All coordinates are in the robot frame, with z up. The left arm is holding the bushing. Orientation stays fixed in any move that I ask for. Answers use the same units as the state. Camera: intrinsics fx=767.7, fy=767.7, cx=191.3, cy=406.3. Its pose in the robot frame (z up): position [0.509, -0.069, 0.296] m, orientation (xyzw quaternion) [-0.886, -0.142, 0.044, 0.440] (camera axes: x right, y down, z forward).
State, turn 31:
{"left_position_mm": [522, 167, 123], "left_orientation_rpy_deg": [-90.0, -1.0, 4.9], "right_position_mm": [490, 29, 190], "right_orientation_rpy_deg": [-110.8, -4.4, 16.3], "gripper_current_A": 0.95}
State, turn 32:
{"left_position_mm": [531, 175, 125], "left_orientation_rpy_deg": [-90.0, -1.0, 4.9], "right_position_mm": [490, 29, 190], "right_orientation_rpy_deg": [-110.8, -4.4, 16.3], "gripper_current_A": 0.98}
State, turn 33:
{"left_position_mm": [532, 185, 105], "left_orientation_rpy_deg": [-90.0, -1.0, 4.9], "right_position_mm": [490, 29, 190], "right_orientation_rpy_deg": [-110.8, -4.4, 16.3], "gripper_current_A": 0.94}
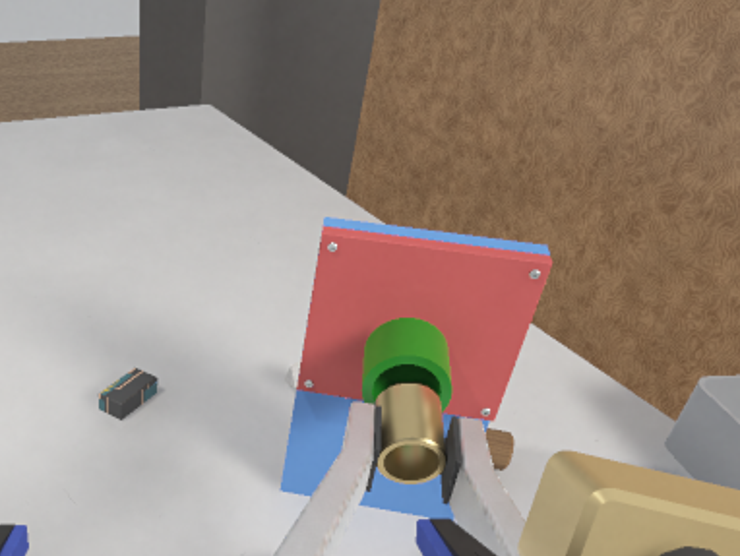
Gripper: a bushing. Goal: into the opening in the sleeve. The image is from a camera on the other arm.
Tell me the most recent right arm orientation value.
[-110.8, -4.4, 16.3]

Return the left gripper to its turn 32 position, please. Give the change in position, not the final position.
[-1, -10, 20]

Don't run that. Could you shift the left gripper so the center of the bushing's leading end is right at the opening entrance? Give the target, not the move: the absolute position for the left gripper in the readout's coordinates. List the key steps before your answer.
Now at [532, 185, 105]
Move by [-1, 10, 0]
x: 532 - 1 = 531
y: 185 + 10 = 195
z: 105 + 0 = 105
Answer: [531, 195, 105]
